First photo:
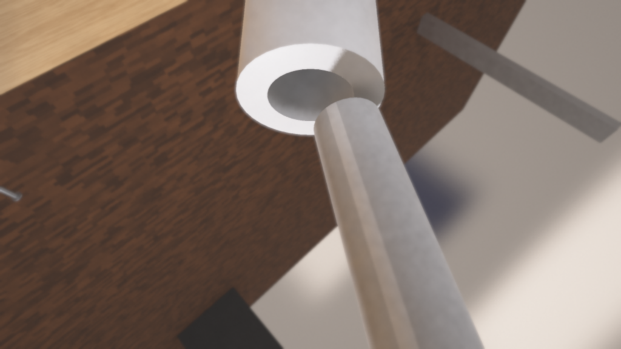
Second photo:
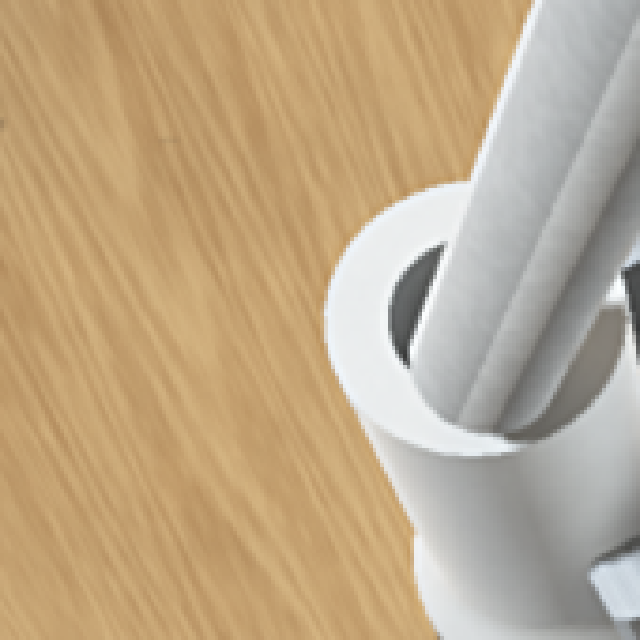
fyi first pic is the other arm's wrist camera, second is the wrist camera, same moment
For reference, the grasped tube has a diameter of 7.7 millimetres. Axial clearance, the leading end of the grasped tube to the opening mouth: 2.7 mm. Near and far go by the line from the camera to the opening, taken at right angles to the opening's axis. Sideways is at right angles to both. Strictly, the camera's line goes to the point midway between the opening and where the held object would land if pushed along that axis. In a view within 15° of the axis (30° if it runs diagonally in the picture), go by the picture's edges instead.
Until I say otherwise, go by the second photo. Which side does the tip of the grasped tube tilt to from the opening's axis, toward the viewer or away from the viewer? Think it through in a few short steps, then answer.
Tip at [483, 366]
30 mm back along its center line: [604, 98]
If it were straight, that would be at [374, 49]
The difference has a component of 89.0 px toward the viewer
At about 22.53 px/mm, that's 89.0 / 22.53 = 4.0 mm
Its tail end leans asin(4.0 / 30) = 8° that way, so its tip points away from the viewer
Answer: Away

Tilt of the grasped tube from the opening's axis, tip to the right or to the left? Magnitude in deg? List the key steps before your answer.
Tip at [483, 366]
30 mm back along its center line: [604, 98]
If it were straight, that would be at [374, 49]
The difference has a component of 203.1 px to the right
At about 25.32 px/mm, that's 203.1 / 25.32 = 8.0 mm
Its tail end leans asin(8.0 / 30) = 15° that way, so its tip points to the left
Answer: Left, 15°

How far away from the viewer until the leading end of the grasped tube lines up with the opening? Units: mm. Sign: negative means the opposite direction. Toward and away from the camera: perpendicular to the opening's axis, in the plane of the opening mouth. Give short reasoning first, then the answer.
The second photo: tip at [483, 366], opening at [477, 315]
The first photo: tip at [347, 124], opening at [310, 97]
Let g be the gap along the axis, d the offset away from the second photo's camera, and s the offset to the right in the second photo
s ≈ -0.5 mm
In the second photo it looks -2.6 mm out along the axis: 0.45 g + 0.89 d = -2.6
In the first photo it looks 2.9 mm out along the axis: 0.81 g - 0.1 d - 0.58 s = 2.9
Solving: g = 2.7 mm, d = -4.3 mm
Answer: 4.3
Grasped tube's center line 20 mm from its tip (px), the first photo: [409, 305]
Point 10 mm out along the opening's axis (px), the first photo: [310, 180]
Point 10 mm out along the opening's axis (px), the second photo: [447, 228]
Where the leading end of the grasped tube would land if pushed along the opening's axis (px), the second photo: [491, 387]
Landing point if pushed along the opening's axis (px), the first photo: [346, 104]

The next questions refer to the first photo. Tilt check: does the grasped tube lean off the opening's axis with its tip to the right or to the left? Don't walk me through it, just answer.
Left

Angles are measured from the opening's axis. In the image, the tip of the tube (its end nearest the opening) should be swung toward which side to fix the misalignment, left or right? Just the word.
right

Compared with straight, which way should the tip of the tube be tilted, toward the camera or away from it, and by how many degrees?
Toward the camera, 13°

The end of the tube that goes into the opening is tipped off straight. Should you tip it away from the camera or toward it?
toward
